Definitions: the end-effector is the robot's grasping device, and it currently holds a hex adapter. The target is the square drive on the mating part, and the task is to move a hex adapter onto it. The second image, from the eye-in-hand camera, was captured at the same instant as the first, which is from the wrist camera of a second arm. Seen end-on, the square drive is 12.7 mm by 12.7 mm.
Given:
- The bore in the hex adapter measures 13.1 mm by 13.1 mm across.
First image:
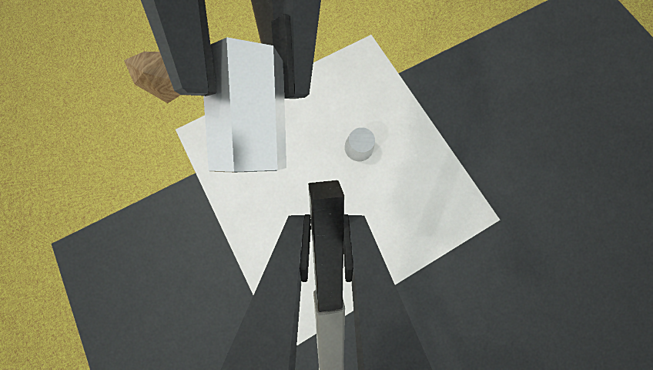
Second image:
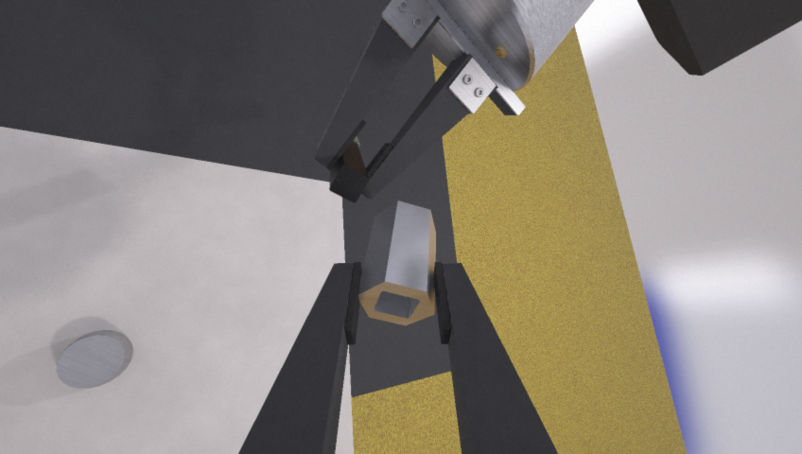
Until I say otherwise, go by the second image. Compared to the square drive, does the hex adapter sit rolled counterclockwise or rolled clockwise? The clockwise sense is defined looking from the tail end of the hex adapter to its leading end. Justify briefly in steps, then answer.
Across its leading end, its midline runs from (376, 216) to (434, 232)
Matched to the square drive, that would run from (380, 210) to (429, 237)
So it's rolled about 18° counterclockwise
Answer: counterclockwise
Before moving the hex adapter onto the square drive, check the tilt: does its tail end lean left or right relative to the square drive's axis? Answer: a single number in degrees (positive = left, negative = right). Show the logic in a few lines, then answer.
Leading end at (405, 224)
30 mm back along its center line: (398, 283)
If it were straight, that would be at (424, 263)
The difference has a component of 30.0 px left
At about 2.88 px/mm, that's 30.0 / 2.88 = 10.4 mm
Its tail end leans asin(10.4 / 30) = 20° that way, so its leading end points right
Answer: 20
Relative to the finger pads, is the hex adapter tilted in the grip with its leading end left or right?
right
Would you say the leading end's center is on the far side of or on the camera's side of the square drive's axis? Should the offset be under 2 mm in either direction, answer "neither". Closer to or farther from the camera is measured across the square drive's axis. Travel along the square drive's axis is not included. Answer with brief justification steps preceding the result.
The second image: leading end at (405, 224), square drive at (349, 184)
The first image: leading end at (250, 170), square drive at (325, 189)
Let g be the gap along the axis, d the offset away from the second image's camera, and s the offset to the right in the second image
s ≈ 17.2 mm
In the second image it looks 19.6 mm out along the axis: 0.33 g + 0.93 d - 0.19 s = 19.6
In the first image it looks 7.7 mm out along the axis: 0.85 g + 0.29 d - 0.44 s = 7.7
Solving: g = 10.9 mm, d = 20.7 mm
Answer: far side
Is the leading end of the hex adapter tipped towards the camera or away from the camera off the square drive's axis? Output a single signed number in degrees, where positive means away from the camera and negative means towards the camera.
-13
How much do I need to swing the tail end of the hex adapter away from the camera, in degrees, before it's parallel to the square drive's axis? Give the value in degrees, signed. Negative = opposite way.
-13
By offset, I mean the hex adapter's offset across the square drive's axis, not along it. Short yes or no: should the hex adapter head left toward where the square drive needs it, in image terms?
Yes
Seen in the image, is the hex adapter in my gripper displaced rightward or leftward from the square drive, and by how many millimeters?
Rightward, 17.2 mm
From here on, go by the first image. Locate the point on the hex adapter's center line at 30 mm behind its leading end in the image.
(246, 83)
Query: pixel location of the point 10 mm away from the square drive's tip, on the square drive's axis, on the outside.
(324, 166)
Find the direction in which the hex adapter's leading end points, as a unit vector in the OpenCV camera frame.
[0.01, 0.99, 0.12]
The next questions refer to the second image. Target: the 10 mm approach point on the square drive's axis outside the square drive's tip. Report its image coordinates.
(350, 192)
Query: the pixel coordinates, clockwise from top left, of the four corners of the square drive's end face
(343, 164), (370, 179), (355, 203), (328, 190)
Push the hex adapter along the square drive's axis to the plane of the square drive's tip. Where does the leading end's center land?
(401, 214)
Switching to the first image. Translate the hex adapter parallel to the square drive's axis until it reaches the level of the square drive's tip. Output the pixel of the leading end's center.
(255, 194)
